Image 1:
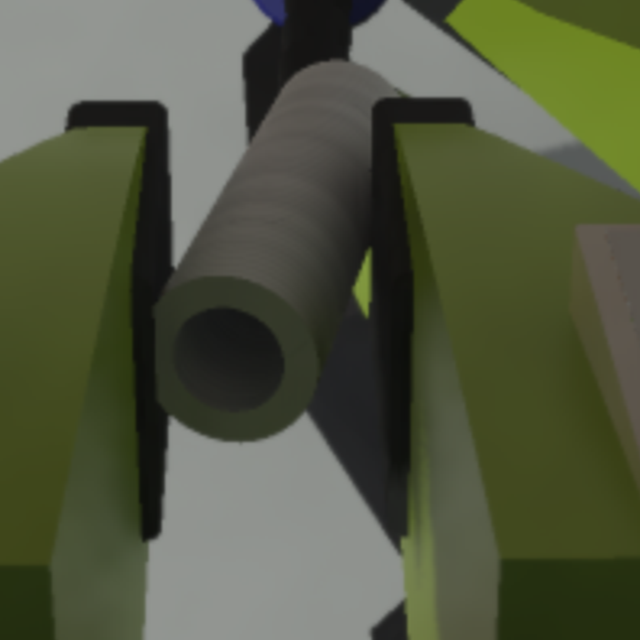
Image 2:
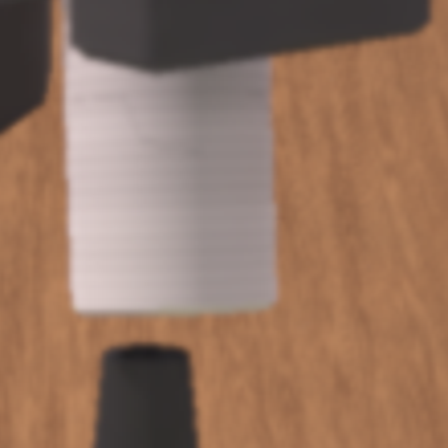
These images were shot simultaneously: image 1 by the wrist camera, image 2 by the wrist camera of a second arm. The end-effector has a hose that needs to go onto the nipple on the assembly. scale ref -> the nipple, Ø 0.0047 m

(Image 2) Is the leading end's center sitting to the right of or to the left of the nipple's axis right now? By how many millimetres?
right, 1.1 mm

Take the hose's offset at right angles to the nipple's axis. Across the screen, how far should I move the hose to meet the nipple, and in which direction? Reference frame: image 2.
1.1 mm to the left

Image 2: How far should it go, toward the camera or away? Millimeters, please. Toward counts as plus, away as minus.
-1.2 mm

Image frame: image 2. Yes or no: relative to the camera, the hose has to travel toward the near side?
No

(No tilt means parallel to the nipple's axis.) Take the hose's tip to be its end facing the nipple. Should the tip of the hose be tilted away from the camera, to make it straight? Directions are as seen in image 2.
Yes

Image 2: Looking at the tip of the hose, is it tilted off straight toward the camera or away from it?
Toward

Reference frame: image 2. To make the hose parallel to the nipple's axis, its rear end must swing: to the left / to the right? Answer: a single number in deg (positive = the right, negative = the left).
2.1
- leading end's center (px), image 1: (341, 124)
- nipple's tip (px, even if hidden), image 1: (314, 109)
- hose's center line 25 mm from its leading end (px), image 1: (248, 317)
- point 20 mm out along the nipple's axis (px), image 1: (307, 289)
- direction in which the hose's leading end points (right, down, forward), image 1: [0.21, -0.27, 0.94]
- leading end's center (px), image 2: (174, 311)
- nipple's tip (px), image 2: (146, 353)
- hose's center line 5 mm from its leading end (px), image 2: (170, 186)
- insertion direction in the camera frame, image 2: [0.00, 0.96, 0.29]
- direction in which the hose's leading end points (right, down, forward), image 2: [0.03, 0.99, 0.10]
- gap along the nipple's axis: 2.1 mm
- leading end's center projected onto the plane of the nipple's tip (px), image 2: (174, 361)
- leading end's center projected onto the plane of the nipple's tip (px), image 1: (341, 108)
